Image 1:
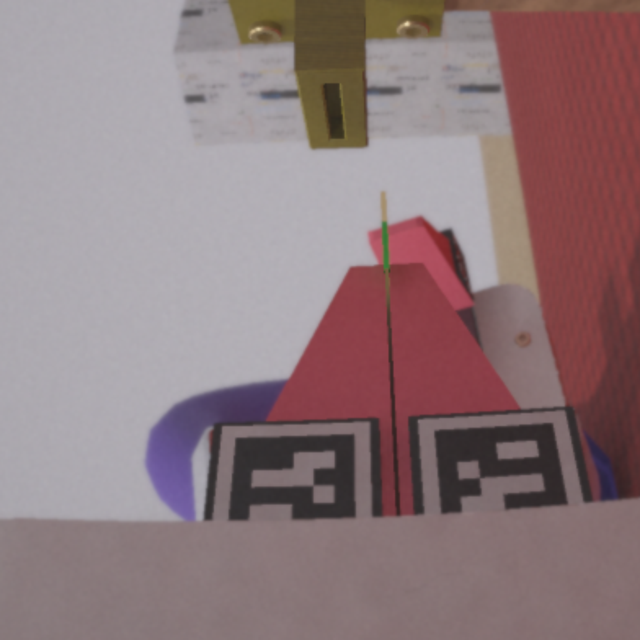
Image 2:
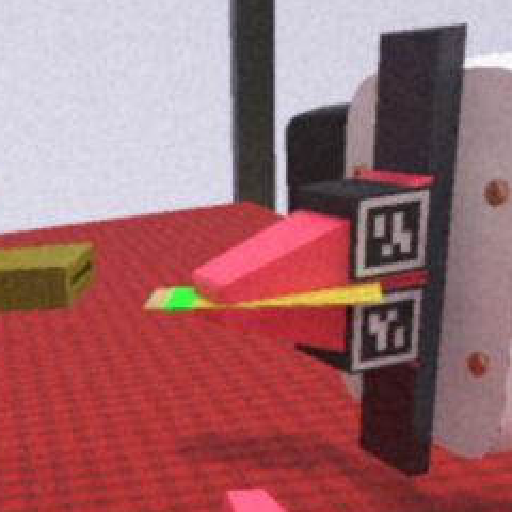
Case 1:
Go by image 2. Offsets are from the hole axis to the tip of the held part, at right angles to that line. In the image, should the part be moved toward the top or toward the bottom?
Top
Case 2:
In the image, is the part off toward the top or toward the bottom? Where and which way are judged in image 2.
Bottom
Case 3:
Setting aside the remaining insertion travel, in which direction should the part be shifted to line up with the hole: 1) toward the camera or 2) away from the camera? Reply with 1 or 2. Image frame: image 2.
1
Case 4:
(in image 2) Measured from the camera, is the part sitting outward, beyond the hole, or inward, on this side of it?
Outward
